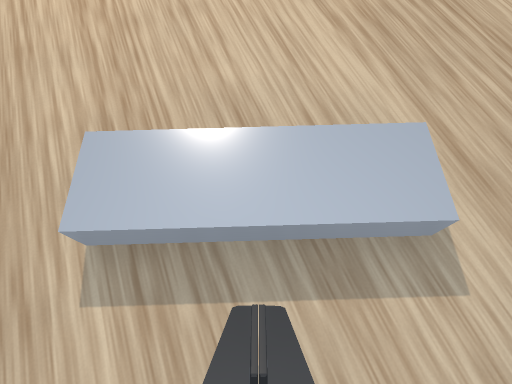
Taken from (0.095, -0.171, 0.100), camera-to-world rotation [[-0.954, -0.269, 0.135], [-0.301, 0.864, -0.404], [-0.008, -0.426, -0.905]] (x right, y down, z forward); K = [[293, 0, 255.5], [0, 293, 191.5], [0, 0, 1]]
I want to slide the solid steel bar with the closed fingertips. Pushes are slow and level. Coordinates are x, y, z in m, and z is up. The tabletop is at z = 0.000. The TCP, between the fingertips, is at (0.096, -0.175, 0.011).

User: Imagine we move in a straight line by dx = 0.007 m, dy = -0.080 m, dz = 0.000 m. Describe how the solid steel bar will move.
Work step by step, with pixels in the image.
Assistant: The push goes from (258, 314) to (302, 100).
In the image, it goes mostly up.
The center of mass is at (257, 183).
The push's line passes right of the center of mass.
Pushing up, right of the center of mass, turns it counterclockwise.
Answer: It slides, and turns counterclockwise by about 40° (seen from above).

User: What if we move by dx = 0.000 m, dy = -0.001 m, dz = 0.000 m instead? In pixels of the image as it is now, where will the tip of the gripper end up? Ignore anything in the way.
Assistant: (259, 311)

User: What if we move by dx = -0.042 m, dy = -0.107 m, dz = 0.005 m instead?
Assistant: (441, 68)

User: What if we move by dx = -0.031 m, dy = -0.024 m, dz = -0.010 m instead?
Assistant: (368, 270)
